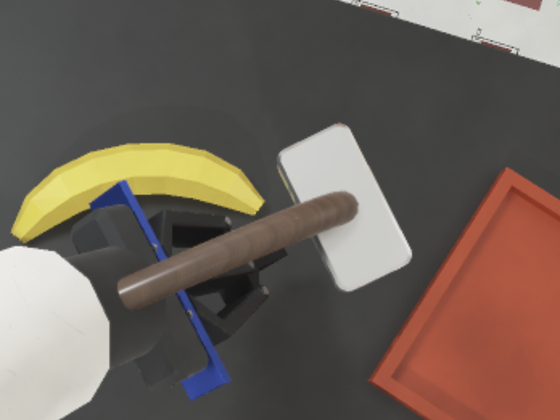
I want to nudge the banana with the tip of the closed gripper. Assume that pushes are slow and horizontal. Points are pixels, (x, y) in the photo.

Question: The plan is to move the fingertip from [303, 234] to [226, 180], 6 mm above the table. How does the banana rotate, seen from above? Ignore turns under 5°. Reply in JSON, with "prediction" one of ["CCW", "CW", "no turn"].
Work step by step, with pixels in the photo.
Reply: In the photo, it goes mostly left.
The center of mass is at [133, 181].
The push's line passes above the center of mass.
Pushing left, above the center of mass, turns it counterclockwise.
Answer: {"prediction": "CCW"}
